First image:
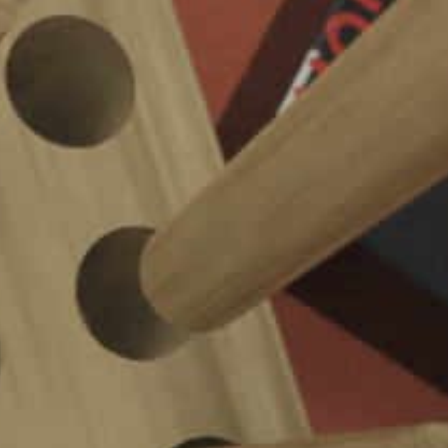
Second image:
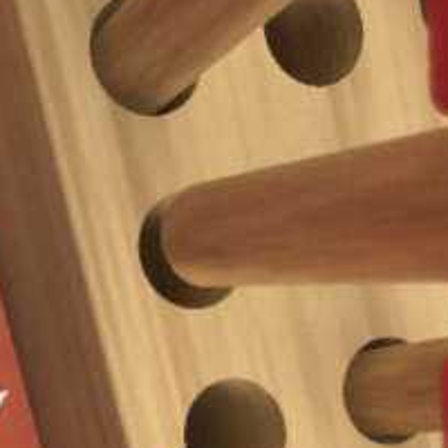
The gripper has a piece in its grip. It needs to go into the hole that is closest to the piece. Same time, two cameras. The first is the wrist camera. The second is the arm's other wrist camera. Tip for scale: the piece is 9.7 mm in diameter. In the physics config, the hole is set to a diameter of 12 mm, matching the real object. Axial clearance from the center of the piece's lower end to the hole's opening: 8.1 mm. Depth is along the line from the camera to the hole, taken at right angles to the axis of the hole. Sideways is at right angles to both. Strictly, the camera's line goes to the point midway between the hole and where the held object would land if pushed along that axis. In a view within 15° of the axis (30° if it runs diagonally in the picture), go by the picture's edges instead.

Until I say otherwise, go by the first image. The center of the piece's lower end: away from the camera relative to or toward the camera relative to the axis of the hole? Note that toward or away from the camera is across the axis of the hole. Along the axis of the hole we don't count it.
Away
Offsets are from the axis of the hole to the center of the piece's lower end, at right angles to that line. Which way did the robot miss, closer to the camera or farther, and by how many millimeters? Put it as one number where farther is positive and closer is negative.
+1.7 mm
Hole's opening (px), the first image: (140, 293)
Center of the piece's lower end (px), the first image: (195, 276)
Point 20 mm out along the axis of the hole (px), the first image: (234, 251)
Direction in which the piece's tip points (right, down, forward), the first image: [-0.32, 0.24, 0.91]
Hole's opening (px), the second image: (192, 250)
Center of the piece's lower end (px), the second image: (207, 235)
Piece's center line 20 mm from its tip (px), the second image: (306, 223)
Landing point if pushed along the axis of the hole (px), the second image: (176, 250)
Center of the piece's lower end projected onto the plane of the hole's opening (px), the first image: (159, 291)
